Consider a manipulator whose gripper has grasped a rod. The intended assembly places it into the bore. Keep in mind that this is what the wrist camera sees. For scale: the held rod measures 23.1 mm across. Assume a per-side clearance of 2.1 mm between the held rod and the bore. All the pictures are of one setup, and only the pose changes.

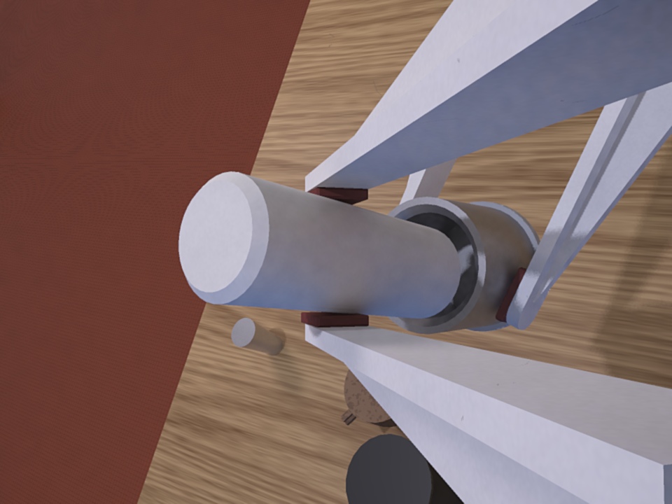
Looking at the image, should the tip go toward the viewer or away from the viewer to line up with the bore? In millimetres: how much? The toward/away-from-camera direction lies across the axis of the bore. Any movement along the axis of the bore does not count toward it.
Away, 0.9 mm
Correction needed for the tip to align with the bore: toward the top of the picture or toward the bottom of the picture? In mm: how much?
Up, 2.0 mm
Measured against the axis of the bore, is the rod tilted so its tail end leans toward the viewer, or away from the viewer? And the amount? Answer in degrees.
0°
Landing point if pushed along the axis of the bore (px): x=425, y=273
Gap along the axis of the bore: 1.1 mm

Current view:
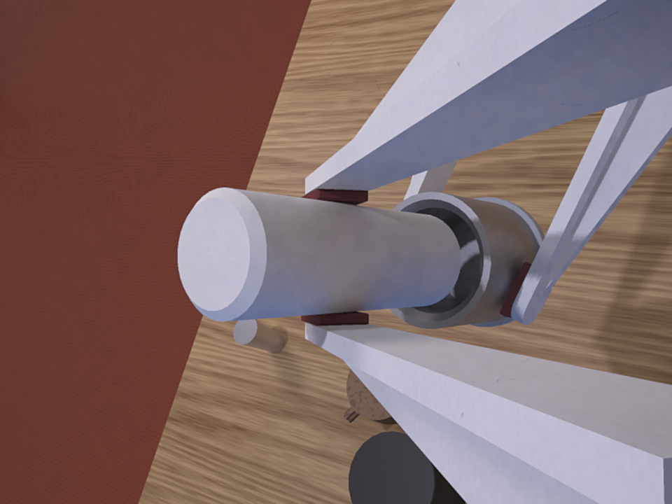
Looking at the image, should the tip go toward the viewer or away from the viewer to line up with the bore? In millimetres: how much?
0.0 mm
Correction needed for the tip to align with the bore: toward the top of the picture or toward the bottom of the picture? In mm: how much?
0.0 mm
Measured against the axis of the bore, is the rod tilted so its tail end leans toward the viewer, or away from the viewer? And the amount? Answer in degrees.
0°
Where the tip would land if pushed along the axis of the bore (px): x=427, y=260
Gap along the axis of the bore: 1.7 mm

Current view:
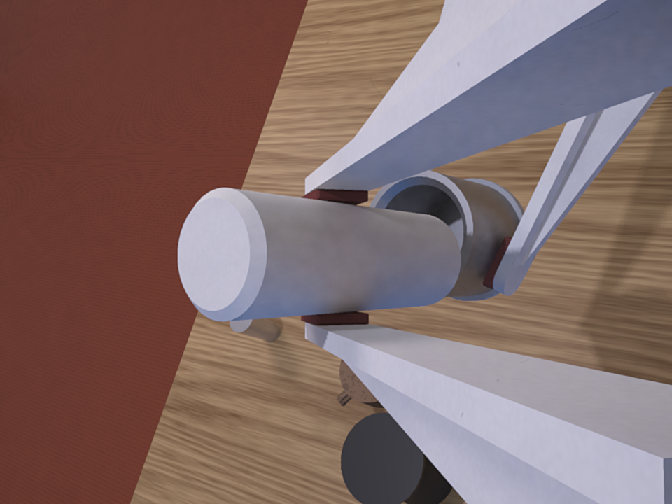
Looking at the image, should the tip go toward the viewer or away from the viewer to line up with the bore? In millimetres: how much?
Away, 8.4 mm
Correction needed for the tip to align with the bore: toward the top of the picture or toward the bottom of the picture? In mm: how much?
Up, 6.7 mm
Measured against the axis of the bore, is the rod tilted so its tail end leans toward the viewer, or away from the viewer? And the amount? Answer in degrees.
0°
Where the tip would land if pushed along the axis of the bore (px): x=439, y=260
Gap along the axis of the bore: 7.9 mm

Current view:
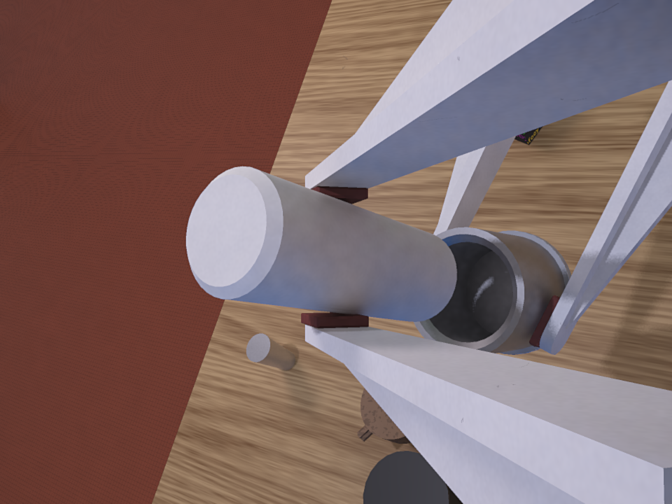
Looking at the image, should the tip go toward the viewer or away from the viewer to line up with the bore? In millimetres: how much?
Toward, 4.2 mm
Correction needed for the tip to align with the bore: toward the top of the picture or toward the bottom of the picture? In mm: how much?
Down, 3.6 mm
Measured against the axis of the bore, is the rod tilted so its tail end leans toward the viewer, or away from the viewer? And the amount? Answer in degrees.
Toward, 3°
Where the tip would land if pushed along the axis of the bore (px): x=447, y=278
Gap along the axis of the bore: 15.2 mm

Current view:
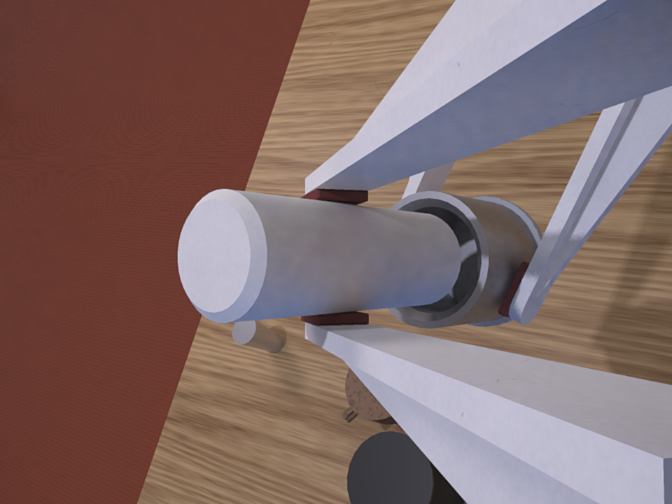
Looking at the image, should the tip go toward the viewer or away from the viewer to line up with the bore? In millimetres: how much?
Away, 0.2 mm
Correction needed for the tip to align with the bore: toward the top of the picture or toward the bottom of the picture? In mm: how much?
Down, 0.1 mm
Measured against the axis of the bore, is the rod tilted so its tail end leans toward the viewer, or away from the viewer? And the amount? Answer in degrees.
0°
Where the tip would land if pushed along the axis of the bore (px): x=425, y=259
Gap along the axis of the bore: 0.9 mm

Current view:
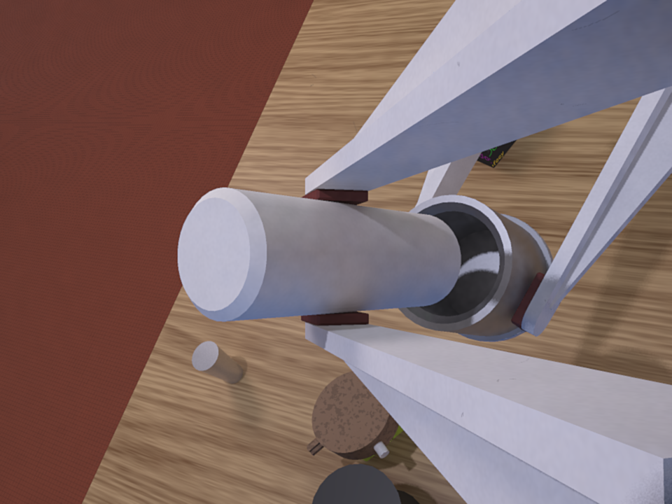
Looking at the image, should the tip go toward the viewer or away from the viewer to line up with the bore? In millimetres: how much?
Toward, 3.8 mm
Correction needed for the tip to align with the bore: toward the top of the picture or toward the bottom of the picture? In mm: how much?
Up, 1.2 mm
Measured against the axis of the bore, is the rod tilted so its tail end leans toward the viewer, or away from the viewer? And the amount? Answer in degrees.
Away, 4°
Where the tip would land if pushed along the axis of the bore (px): x=430, y=262
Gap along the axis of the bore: 3.7 mm

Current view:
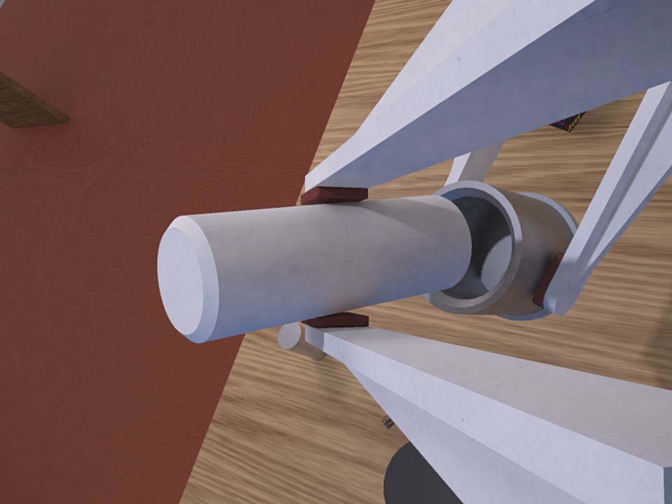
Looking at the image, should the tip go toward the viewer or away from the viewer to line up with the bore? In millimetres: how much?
Away, 2.3 mm
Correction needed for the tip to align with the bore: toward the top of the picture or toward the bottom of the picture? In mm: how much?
Down, 0.4 mm
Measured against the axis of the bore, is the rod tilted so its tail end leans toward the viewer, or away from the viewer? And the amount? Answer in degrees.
Away, 6°
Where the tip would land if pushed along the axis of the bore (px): x=468, y=246
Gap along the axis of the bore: 12.6 mm

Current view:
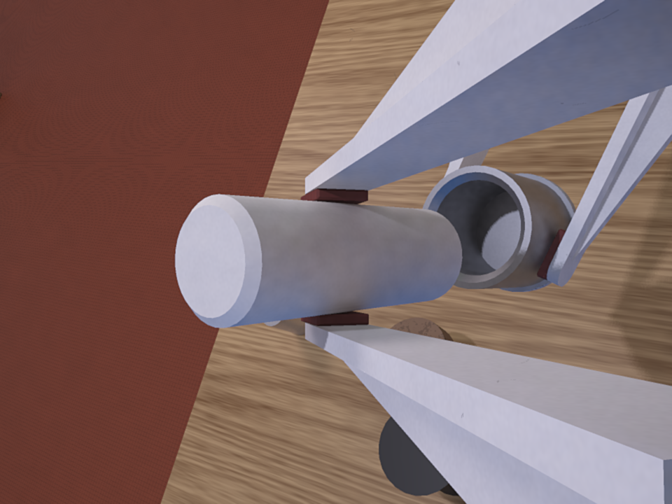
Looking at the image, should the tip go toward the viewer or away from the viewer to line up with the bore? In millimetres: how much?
Away, 0.7 mm
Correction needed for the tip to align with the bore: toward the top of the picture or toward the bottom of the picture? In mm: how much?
Up, 8.3 mm
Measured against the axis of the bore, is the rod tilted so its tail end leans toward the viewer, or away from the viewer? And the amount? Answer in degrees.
Away, 1°
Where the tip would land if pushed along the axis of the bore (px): x=471, y=257
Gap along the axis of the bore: 24.4 mm
